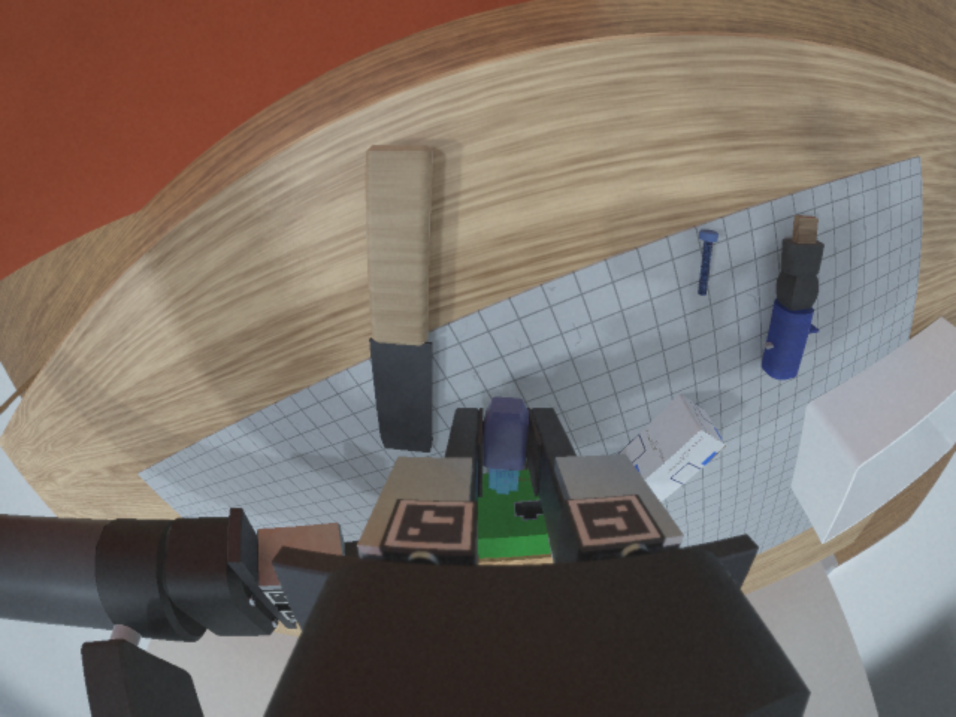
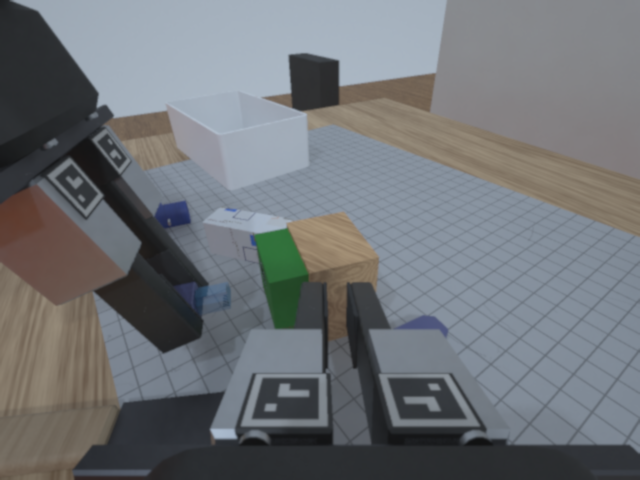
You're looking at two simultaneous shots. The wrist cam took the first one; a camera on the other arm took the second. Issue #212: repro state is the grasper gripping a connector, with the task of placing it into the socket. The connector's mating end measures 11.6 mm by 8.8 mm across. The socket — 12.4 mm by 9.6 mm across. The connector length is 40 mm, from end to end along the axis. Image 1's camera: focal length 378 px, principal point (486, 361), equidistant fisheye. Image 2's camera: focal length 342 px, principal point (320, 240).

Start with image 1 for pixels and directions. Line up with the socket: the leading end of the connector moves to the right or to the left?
right
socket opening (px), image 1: (529, 508)
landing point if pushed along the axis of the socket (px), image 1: (508, 509)
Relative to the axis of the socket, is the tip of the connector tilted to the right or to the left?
left
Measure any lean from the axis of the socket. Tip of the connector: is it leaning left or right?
Left.
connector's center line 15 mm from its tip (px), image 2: (198, 301)
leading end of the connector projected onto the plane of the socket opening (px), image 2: (266, 286)
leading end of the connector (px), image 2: (229, 295)
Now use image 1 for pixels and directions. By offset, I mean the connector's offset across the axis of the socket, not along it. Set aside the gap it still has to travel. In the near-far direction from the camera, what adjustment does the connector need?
Move it nearer the camera.
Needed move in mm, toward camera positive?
1.0 mm
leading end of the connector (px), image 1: (503, 484)
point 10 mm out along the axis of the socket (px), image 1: (528, 495)
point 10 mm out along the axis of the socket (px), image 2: (243, 278)
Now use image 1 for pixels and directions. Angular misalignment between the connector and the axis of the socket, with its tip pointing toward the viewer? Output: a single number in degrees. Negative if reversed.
4
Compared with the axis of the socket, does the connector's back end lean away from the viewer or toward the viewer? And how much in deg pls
away, 4°
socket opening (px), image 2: (263, 274)
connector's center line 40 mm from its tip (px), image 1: (506, 405)
